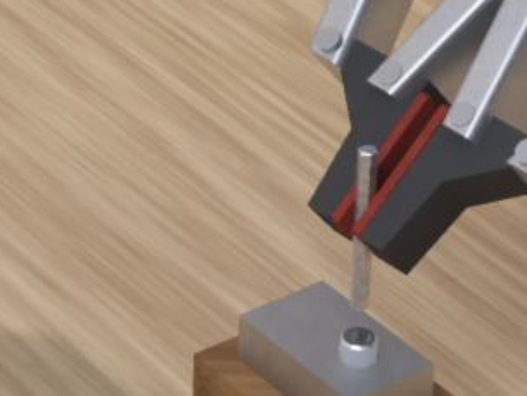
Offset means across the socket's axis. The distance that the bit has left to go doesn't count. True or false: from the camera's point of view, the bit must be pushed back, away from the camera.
True
